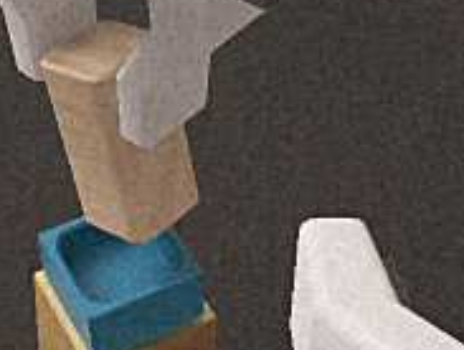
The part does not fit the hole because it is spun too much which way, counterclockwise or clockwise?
counterclockwise
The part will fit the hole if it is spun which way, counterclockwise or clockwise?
clockwise
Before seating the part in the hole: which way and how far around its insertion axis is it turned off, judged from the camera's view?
counterclockwise 20°
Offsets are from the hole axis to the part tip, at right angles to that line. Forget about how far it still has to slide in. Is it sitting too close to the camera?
No
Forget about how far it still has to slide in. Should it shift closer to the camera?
Yes
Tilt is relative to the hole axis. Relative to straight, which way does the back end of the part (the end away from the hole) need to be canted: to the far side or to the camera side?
Camera side
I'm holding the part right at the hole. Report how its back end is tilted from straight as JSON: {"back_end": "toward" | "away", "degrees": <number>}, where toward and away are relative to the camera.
{"back_end": "away", "degrees": 13}
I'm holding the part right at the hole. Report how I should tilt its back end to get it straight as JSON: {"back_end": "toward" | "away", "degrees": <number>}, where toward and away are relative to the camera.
{"back_end": "toward", "degrees": 13}
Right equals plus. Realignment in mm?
-7.6 mm
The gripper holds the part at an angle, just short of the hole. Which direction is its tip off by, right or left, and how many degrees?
Right, 8 degrees
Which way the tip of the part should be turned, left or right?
It should be turned to the left.
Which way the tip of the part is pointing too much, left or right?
It points too much to the right.
